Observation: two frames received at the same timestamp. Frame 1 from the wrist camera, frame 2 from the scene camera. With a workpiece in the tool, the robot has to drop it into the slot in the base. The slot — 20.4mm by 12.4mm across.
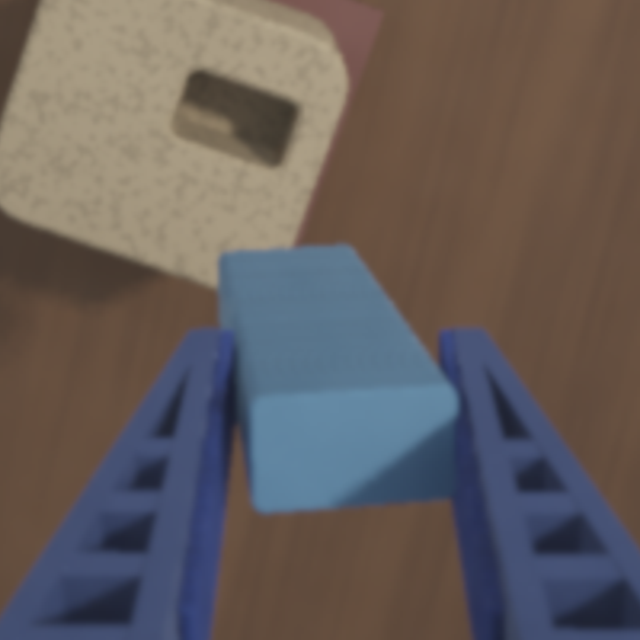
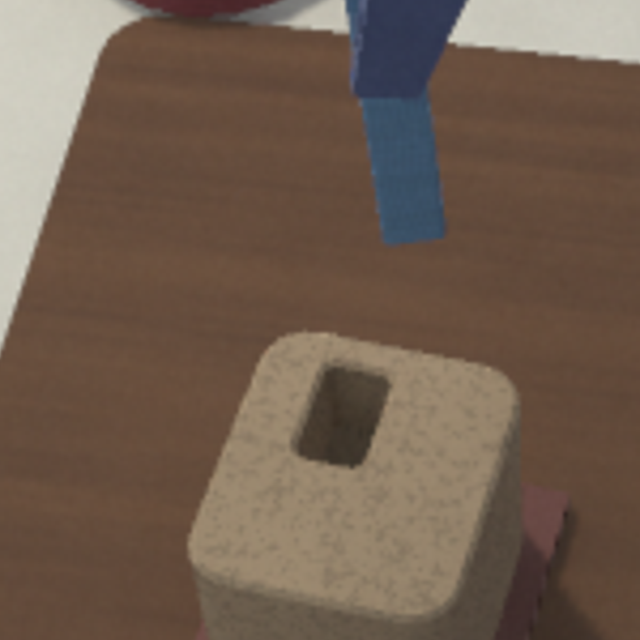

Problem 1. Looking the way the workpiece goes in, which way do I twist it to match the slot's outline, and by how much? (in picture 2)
Clockwise, 21°

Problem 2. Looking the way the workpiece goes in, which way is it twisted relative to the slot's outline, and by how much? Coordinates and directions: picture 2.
Counterclockwise, 21°

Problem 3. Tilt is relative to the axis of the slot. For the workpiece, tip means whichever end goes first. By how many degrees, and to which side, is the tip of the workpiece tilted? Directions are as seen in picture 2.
3° to the right

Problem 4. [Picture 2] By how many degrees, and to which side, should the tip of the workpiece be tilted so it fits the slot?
3° to the left

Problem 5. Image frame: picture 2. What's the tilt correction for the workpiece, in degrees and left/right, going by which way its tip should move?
3° left

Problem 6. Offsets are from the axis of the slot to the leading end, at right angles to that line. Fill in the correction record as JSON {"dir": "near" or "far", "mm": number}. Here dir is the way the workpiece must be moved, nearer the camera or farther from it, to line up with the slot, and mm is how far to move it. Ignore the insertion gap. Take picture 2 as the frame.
{"dir": "near", "mm": 8.7}

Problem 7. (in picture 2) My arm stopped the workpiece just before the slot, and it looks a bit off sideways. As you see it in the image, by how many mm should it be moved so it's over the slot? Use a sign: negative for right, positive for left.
+14.6 mm

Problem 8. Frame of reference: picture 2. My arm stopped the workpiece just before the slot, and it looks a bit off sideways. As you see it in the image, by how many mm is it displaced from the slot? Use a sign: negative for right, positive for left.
-14.6 mm

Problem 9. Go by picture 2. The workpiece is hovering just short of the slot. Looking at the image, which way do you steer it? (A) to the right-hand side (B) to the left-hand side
B

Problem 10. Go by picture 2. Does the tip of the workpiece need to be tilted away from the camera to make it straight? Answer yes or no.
yes

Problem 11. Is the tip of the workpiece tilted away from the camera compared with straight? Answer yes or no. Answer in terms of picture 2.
no

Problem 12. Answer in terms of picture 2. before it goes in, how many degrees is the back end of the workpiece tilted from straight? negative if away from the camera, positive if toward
-7°
